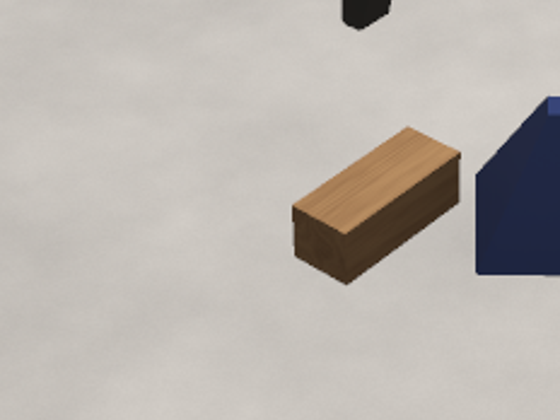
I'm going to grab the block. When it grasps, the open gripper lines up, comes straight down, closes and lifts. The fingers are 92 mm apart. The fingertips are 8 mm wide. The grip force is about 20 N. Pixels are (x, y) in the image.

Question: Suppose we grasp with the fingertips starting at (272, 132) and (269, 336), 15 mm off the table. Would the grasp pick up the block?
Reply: No
